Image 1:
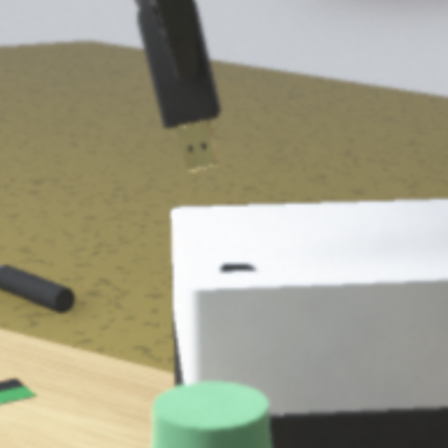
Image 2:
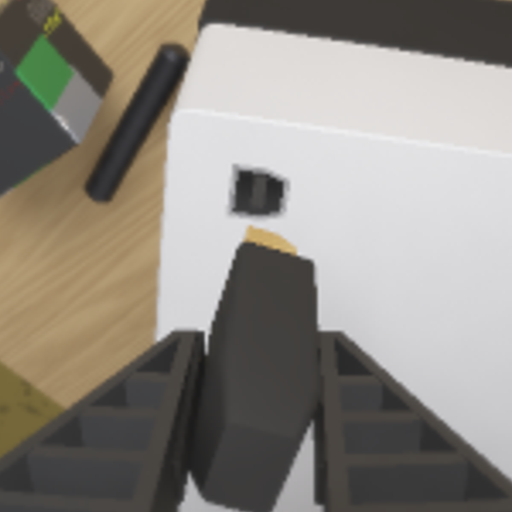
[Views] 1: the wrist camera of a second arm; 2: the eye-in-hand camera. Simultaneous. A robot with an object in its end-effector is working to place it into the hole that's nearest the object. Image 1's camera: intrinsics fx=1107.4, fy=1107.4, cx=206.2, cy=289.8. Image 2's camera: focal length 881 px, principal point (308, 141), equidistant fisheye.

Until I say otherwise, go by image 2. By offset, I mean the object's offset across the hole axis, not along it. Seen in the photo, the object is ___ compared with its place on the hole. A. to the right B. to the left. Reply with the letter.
A

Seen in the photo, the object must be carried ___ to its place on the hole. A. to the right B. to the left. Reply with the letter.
B

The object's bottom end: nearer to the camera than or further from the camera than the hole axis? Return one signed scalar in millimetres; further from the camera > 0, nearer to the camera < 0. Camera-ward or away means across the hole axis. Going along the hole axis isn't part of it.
-8.3

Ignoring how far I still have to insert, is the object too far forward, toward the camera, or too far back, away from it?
It's too far forward.

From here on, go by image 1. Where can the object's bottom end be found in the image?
(203, 165)

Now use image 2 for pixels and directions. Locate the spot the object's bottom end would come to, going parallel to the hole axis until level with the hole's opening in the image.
(276, 154)

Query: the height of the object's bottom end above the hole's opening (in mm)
27.5 mm

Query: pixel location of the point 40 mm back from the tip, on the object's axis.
(251, 432)

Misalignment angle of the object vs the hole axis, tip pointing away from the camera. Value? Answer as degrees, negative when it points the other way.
12

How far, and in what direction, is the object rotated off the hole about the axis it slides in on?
10 degrees clockwise

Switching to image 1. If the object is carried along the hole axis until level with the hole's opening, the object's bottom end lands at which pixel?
(205, 266)

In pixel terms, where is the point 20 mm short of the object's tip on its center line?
(185, 90)

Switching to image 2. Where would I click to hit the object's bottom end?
(265, 256)

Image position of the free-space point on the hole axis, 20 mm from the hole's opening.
(248, 267)

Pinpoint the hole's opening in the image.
(258, 194)

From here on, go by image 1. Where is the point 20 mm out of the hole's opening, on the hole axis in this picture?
(236, 194)

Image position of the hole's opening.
(237, 267)
